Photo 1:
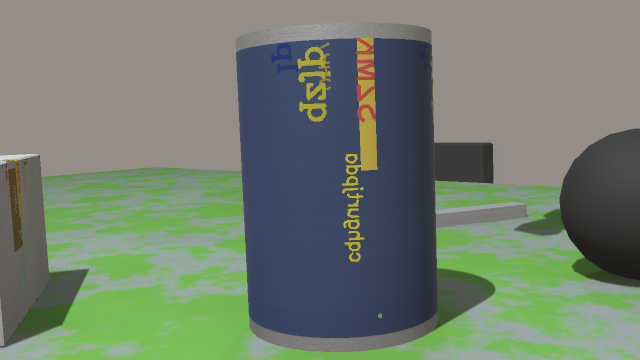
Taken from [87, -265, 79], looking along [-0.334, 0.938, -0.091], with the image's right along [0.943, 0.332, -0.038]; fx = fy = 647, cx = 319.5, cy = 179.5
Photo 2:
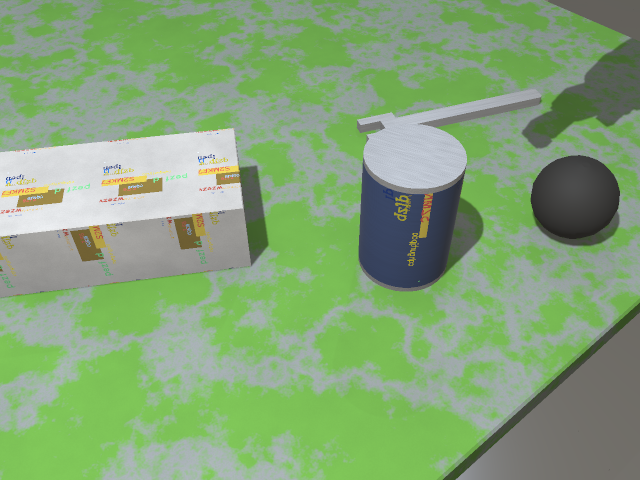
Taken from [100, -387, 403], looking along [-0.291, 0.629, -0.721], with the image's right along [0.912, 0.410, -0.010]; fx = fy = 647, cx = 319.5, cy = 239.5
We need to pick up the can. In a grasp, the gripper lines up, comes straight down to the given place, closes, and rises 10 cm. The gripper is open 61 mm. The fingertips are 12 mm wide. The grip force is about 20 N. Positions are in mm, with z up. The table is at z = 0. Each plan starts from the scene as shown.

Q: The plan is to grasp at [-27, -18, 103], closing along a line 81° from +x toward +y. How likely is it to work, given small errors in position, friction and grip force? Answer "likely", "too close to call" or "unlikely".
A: unlikely

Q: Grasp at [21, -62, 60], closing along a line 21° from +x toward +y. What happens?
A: It slips out as the fingers close.
